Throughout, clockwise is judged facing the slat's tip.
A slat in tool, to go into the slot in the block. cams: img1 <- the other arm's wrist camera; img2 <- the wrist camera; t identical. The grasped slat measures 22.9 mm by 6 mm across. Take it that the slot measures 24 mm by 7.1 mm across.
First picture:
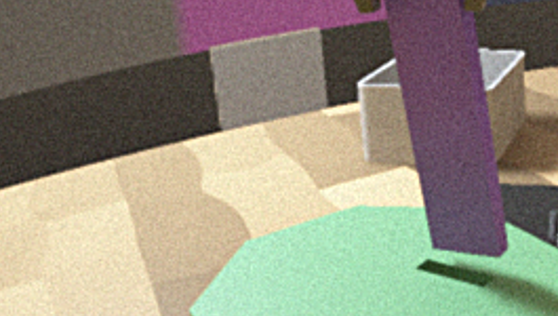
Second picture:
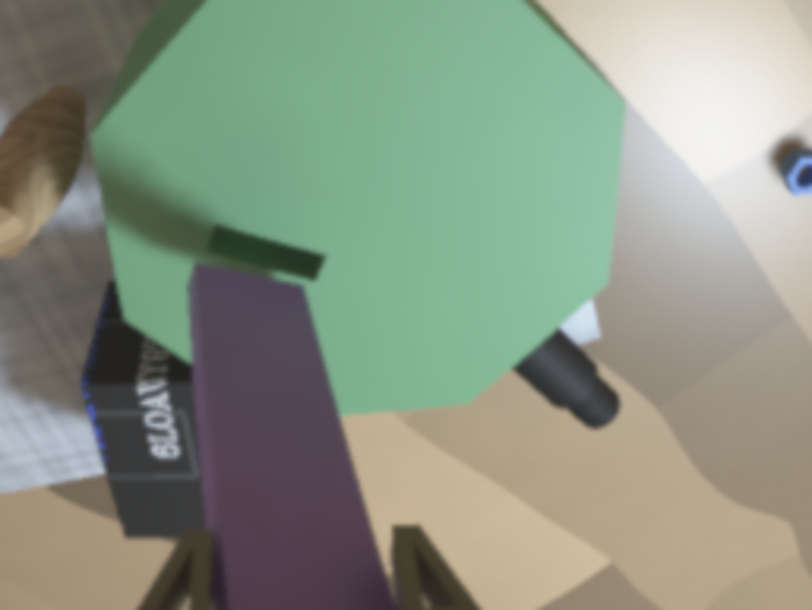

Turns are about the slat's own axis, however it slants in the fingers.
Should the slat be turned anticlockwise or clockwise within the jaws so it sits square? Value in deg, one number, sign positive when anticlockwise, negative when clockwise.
-18
